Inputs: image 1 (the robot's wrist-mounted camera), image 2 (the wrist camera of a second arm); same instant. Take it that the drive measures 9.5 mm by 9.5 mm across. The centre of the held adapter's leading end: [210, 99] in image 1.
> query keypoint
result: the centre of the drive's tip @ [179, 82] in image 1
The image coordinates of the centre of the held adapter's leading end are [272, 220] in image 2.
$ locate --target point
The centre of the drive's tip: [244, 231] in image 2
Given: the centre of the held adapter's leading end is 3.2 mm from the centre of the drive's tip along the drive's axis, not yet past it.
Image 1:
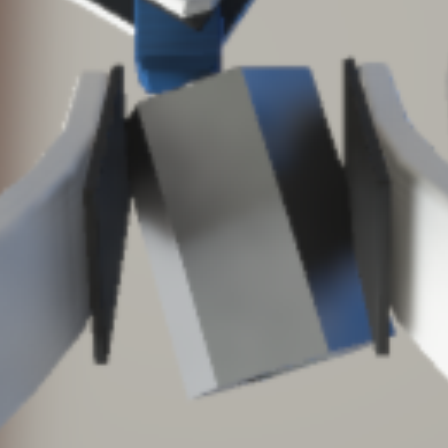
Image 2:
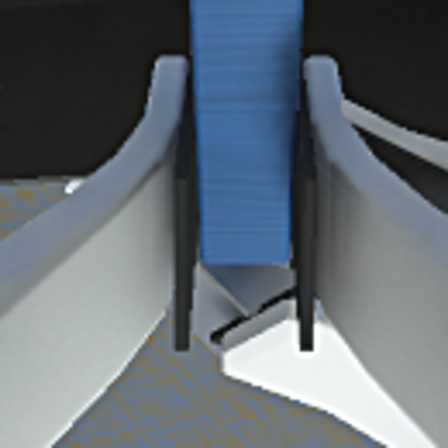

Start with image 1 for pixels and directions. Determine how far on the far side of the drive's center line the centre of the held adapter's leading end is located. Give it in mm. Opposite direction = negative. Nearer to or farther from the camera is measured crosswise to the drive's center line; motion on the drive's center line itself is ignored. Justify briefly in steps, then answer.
Image 1: leading end at [210, 99], drive at [179, 82]
Image 2: leading end at [272, 220], drive at [244, 231]
Let g be the gap along the axis, d the offset away from image 1's camera, and s the offset to the right in image 1
s ≈ 3.3 mm
In image 1 it looks 1.9 mm out along the axis: 0.94 g + 0.35 d = 1.9
In image 2 it looks 3.1 mm across the axis (right is positive): -1.0 d - 0.03 s = 3.1
Solving: g = 3.2 mm, d = -3.2 mm
Answer: -3.2
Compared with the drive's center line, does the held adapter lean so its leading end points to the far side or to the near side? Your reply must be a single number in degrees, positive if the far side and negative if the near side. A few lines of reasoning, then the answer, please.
If it were straight, the held adapter would be seen about 71° from end-on
It's seen about 76° from end-on
Its back end leans 76 - 71 = 5° to the far side, so its leading end points to the near side
Answer: -5
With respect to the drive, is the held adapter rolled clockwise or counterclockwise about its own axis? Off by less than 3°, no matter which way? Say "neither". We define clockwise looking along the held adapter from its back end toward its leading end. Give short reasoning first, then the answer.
Across its leading end, its midline runs from [120, 131] to [303, 67]
Matched to the drive, that would run from [115, 127] to [304, 72]
So it's rolled about 13° counterclockwise
Answer: counterclockwise
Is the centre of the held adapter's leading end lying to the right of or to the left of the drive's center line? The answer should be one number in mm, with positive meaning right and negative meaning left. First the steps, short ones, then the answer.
Leading end at [210, 99], drive at [179, 82]
Gap along the axis ≈ 3.2 mm
Pushed straight on, it lands at [209, 71]
Its miss has a component of 30.3 px right
Scale that way ≈ 9.14 px/mm
Offset = 30.3 / 9.14 = 3.3 mm
Answer: +3.3
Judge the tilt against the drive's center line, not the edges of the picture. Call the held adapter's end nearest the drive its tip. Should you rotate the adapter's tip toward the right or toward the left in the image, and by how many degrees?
Toward the right, 15°
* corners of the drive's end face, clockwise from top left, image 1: [141, 70], [214, 68], [216, 93], [146, 95]
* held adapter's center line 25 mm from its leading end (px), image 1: [279, 327]
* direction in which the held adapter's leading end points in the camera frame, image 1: [-0.28, -0.92, 0.26]
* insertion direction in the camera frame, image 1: [-0.02, -0.93, 0.36]
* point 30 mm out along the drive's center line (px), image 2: [244, 353]
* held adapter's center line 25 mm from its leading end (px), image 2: [249, 273]
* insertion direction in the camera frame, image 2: [0.00, -0.65, -0.76]
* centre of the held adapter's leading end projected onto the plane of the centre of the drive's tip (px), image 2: [272, 204]
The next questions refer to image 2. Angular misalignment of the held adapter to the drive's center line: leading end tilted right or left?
right
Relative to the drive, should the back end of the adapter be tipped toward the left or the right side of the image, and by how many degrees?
Toward the right side, 6 degrees
